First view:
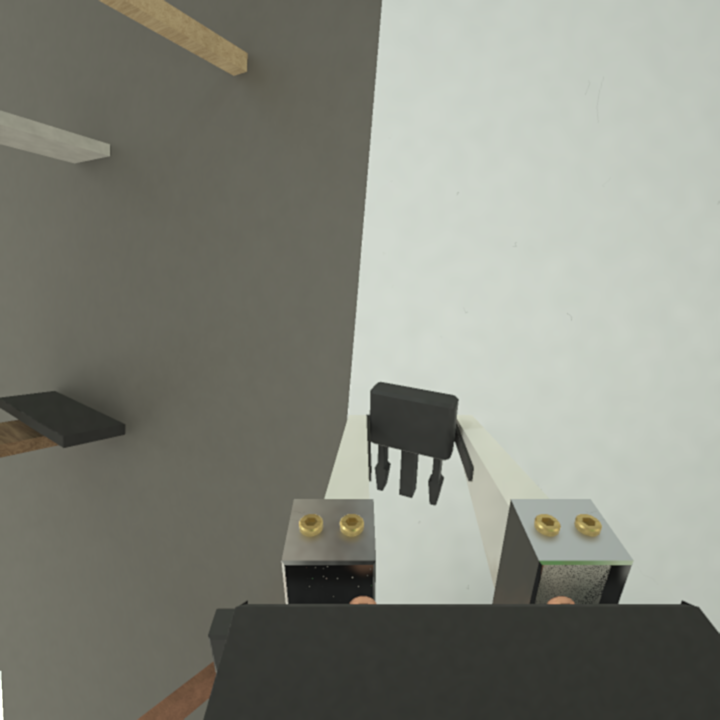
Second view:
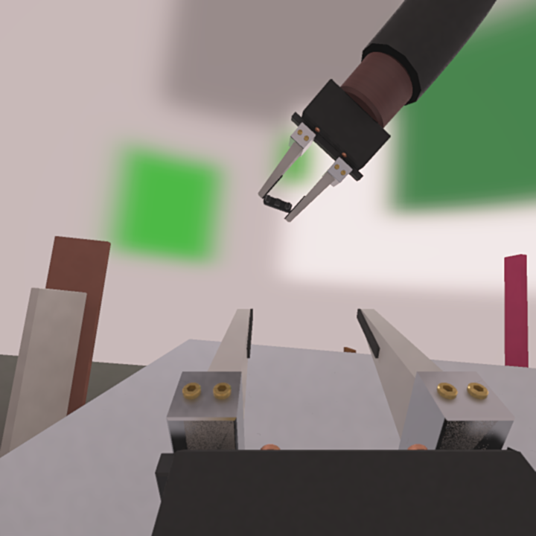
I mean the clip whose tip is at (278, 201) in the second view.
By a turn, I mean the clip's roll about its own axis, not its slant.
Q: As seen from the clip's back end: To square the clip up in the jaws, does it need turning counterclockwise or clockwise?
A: counterclockwise
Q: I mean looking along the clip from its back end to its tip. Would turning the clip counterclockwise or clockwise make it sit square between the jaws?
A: counterclockwise
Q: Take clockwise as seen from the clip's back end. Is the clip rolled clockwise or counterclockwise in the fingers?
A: clockwise
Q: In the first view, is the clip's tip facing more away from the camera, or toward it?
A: away
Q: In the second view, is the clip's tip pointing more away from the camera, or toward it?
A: toward
